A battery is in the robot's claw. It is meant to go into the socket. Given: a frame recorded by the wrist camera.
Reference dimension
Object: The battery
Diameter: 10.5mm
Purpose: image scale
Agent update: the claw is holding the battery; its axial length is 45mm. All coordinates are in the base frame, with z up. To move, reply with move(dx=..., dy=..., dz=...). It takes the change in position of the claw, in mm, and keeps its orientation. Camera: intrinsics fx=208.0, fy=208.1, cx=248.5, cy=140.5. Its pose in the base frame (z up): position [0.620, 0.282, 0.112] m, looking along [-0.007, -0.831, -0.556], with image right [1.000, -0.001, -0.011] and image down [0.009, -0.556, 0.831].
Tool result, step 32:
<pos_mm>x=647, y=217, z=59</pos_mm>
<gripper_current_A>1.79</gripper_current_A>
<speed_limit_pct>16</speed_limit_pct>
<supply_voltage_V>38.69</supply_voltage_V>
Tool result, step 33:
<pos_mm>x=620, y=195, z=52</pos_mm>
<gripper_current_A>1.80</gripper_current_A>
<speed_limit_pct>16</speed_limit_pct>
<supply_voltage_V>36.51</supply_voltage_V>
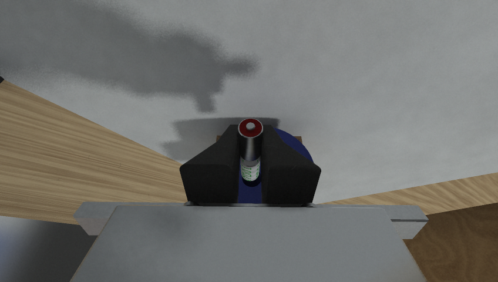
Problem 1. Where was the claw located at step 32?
x=647, y=217, z=59
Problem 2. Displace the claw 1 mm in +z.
move(dx=0, dy=0, dz=1)
